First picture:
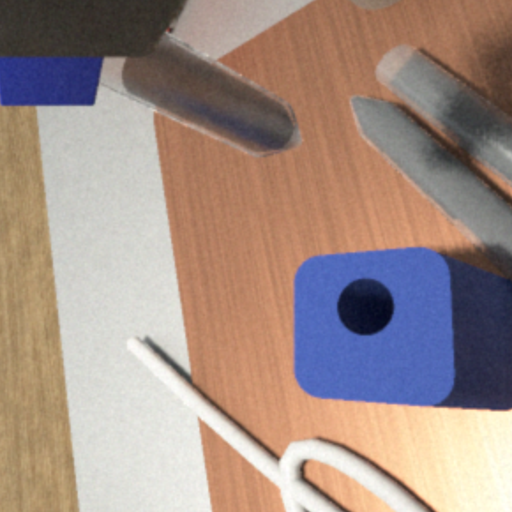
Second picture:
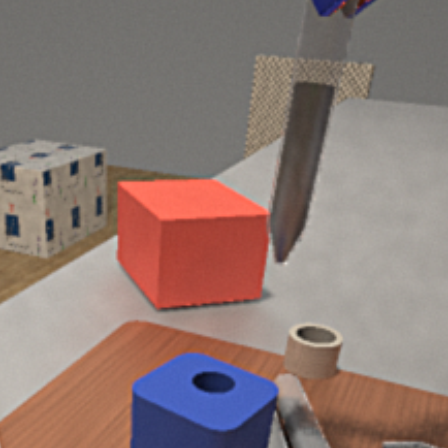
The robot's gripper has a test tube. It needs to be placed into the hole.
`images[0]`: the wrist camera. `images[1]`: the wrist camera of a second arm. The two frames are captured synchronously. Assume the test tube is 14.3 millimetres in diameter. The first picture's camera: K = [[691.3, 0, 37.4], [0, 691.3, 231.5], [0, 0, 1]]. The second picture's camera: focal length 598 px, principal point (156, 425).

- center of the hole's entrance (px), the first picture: (364, 306)
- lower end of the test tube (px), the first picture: (295, 142)
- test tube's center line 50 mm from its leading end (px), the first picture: (163, 74)
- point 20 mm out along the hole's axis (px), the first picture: (324, 297)
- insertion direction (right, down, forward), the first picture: [0.77, 0.18, 0.61]
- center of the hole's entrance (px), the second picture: (213, 382)
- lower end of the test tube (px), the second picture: (279, 263)
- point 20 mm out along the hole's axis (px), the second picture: (219, 329)
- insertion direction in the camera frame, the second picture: [-0.05, 0.82, 0.57]
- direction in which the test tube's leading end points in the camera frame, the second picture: [-0.07, 0.81, 0.58]
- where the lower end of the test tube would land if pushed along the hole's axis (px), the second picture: (265, 346)
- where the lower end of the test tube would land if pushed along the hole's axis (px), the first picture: (362, 173)

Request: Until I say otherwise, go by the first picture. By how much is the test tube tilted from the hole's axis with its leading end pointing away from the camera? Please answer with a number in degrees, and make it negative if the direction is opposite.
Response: 2

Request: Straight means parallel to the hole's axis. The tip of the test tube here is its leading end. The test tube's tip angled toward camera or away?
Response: away

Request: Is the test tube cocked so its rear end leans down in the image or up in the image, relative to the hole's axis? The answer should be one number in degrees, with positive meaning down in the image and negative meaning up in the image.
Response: -1

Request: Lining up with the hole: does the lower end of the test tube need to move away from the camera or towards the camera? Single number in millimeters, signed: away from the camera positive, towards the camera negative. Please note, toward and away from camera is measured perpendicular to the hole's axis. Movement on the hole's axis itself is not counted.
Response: -15

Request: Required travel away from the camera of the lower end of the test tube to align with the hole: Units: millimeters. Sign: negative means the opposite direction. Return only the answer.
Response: -15

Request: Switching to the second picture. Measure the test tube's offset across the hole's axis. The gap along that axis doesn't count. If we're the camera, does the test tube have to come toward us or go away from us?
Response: toward us

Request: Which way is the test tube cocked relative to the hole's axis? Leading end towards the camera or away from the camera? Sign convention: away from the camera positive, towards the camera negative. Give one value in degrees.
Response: 1
